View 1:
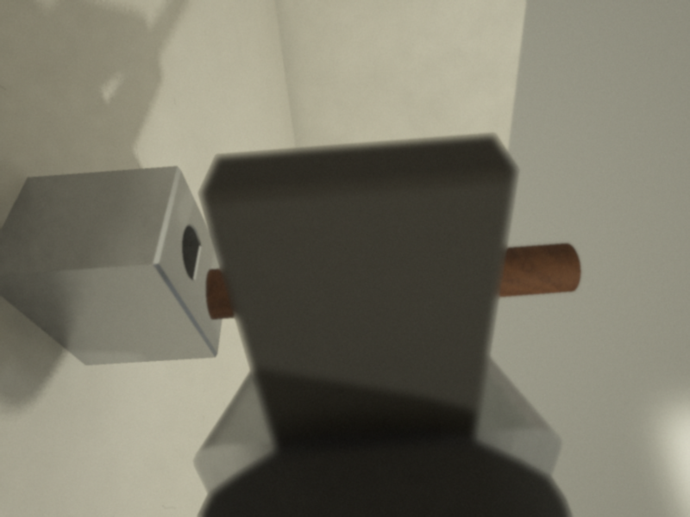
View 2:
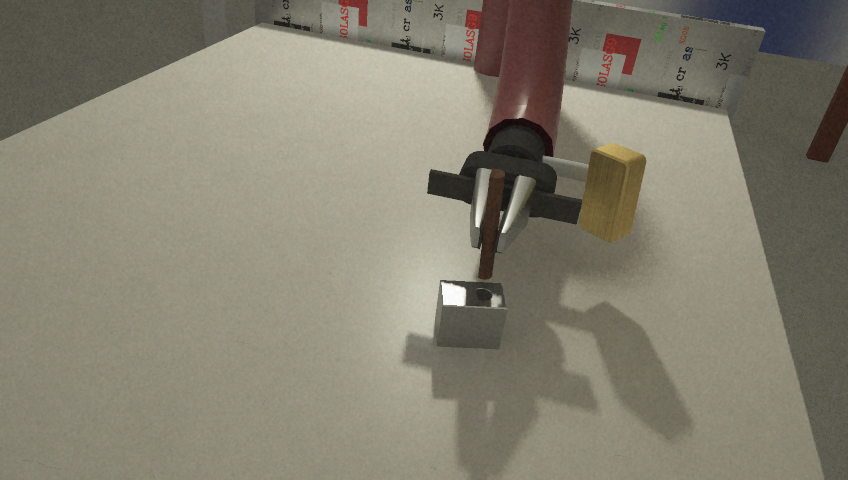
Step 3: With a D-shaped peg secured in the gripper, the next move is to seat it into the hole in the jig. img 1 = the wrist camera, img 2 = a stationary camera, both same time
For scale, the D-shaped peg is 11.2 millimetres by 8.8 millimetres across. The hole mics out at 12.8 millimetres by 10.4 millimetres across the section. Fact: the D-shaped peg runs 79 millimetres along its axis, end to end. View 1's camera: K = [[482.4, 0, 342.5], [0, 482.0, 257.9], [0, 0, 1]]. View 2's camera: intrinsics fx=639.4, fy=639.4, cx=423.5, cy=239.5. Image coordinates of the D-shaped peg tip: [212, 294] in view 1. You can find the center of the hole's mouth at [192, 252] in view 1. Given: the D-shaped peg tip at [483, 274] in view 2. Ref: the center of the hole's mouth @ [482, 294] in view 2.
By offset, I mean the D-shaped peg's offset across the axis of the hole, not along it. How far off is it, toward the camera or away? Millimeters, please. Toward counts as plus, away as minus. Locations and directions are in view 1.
+8.8 mm
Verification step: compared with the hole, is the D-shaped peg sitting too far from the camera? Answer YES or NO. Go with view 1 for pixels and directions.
NO
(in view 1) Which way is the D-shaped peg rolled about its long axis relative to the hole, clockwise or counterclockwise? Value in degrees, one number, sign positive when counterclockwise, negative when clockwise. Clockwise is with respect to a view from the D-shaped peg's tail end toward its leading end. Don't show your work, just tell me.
-16
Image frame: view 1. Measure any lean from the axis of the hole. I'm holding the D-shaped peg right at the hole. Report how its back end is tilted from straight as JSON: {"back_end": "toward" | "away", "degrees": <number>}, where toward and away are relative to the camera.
{"back_end": "away", "degrees": 4}
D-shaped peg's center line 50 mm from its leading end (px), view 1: [438, 277]
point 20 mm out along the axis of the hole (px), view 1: [276, 246]
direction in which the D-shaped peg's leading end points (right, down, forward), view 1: [-1.00, 0.07, -0.04]
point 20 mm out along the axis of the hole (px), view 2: [487, 270]
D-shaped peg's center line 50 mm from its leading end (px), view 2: [491, 213]
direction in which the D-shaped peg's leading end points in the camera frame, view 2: [-0.04, 0.80, 0.59]
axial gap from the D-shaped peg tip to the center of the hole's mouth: 6.8 mm
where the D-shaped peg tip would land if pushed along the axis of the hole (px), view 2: [482, 282]
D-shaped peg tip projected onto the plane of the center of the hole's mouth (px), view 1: [181, 296]
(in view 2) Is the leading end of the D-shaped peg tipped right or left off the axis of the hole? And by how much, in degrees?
right, 3 degrees
